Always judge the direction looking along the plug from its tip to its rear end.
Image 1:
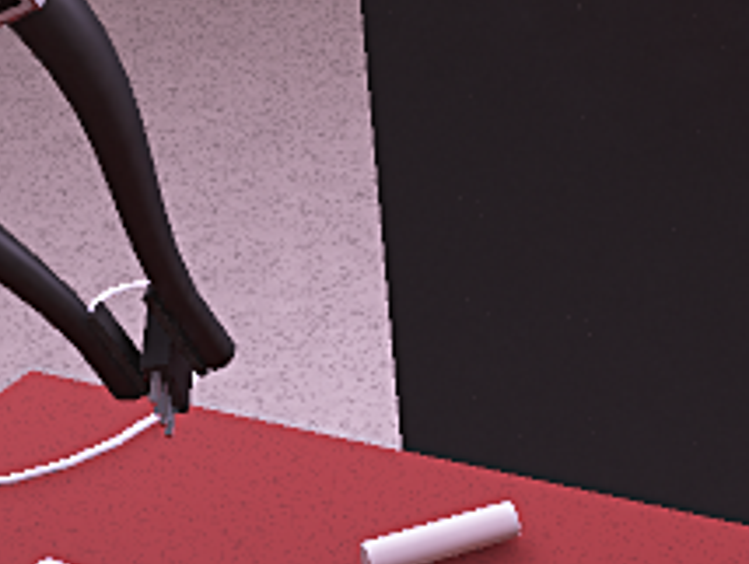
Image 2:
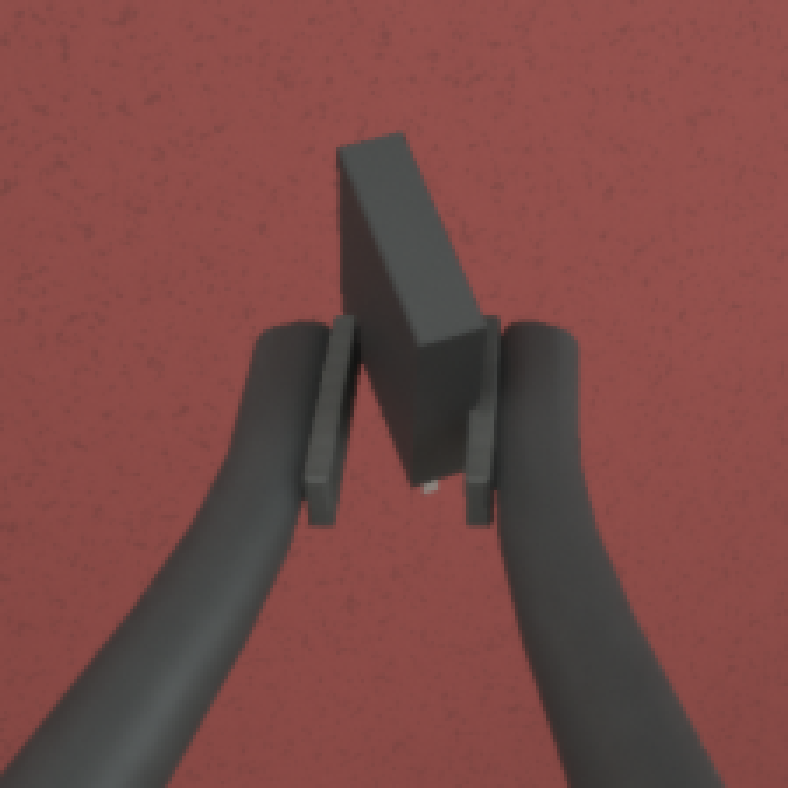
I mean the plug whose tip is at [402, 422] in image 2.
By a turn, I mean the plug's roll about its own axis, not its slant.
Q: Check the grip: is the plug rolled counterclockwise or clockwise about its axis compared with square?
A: Clockwise
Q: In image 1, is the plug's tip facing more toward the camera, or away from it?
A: Toward
